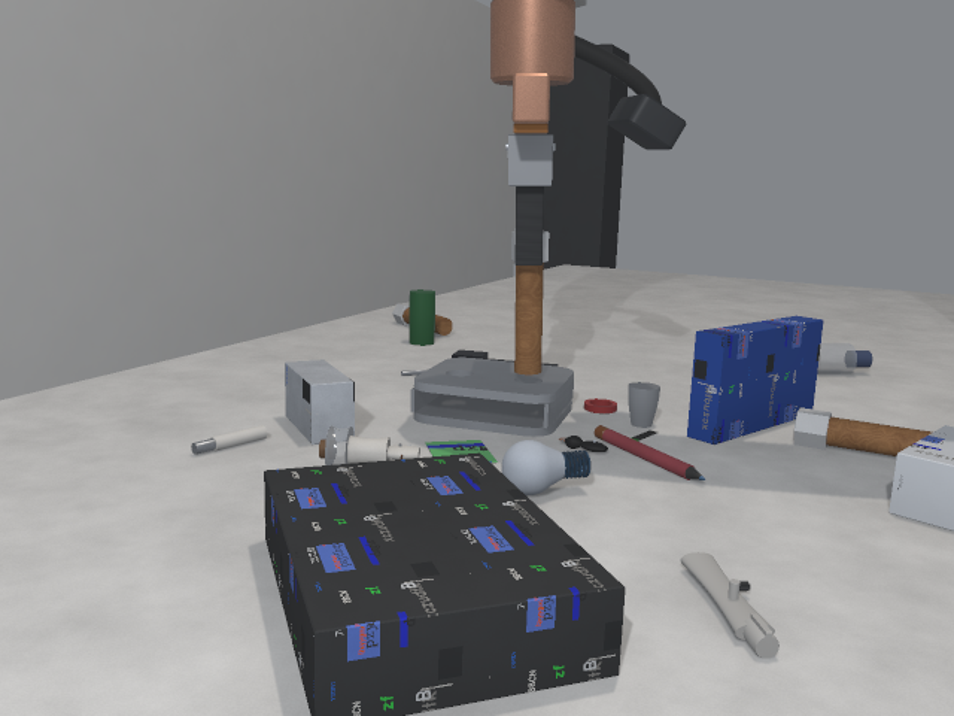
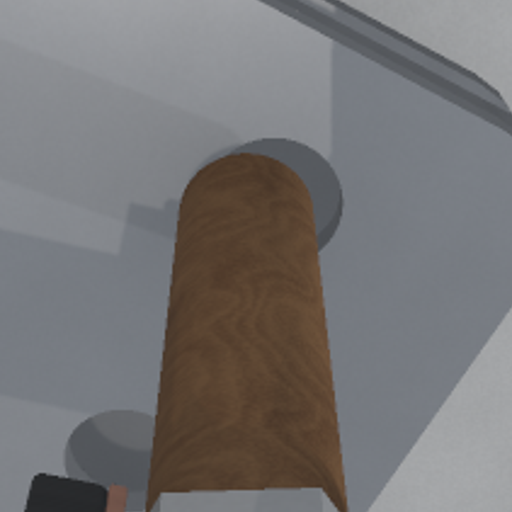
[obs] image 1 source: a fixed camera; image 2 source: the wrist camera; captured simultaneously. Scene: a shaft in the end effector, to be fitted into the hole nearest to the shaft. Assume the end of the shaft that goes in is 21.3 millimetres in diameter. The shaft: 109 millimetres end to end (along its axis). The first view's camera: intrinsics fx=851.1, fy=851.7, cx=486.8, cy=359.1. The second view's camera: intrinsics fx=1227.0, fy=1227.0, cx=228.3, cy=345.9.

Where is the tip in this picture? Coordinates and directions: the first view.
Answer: [527, 371]

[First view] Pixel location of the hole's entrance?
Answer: [528, 380]

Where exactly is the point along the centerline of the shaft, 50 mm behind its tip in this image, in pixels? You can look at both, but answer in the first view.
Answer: [529, 308]

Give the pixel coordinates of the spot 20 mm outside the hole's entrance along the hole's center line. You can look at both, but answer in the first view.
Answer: [529, 355]

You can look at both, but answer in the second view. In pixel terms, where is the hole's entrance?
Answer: [273, 204]

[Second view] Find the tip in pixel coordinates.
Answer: [246, 216]

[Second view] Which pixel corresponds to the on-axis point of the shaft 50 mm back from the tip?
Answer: [246, 386]

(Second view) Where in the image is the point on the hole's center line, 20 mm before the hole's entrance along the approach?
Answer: [273, 255]

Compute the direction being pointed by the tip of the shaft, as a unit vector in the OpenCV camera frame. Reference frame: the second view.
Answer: [0.01, -0.51, 0.86]

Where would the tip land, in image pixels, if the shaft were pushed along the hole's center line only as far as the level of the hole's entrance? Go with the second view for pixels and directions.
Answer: [246, 202]

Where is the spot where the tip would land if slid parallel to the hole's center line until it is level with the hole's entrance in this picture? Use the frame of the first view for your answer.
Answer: [527, 378]

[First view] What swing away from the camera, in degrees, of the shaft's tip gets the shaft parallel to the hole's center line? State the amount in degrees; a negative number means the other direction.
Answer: -1

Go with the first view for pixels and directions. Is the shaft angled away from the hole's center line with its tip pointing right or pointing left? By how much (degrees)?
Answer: Right, 2°

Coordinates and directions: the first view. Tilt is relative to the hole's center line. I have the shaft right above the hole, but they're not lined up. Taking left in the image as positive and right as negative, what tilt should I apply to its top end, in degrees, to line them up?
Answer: -2°

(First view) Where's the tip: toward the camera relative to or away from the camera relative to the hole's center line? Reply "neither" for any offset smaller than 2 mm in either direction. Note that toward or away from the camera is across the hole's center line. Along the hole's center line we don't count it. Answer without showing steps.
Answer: Away

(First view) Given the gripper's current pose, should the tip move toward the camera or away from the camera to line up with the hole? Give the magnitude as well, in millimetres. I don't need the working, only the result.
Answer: Toward, 4.3 mm

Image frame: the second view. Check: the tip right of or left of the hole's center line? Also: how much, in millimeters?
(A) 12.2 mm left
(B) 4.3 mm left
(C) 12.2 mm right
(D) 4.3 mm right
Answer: B

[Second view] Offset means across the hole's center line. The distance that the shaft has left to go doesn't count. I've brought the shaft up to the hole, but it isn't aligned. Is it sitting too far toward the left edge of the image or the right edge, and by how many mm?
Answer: The left edge, 4.3 mm
